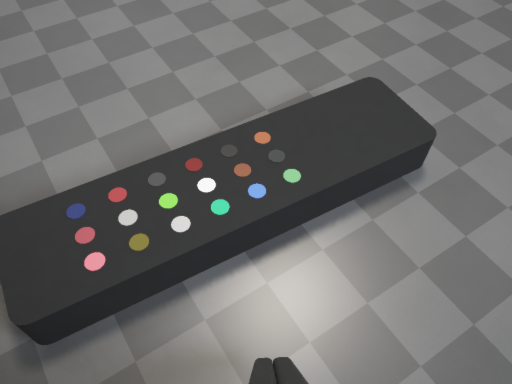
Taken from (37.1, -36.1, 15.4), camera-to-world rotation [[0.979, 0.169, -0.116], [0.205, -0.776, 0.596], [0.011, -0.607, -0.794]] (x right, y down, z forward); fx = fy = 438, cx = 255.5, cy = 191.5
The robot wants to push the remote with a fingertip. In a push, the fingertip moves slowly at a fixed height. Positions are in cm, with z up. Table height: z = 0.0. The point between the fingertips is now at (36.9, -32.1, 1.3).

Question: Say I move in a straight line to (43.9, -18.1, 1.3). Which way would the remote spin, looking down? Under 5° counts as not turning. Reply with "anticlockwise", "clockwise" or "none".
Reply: none

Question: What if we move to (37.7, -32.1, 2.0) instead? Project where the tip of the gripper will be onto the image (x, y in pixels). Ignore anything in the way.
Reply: (299, 366)

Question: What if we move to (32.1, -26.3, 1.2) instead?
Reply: (181, 197)

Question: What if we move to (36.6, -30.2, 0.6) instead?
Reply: (273, 316)
